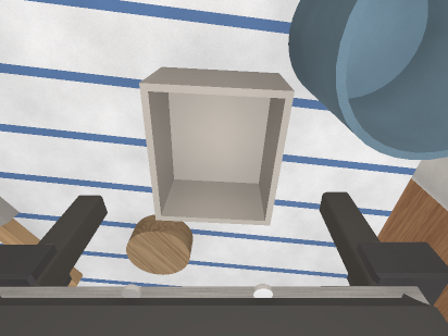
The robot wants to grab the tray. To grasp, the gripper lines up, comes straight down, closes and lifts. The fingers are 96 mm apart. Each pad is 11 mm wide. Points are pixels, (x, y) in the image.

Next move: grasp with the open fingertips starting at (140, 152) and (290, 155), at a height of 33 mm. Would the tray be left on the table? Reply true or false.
false
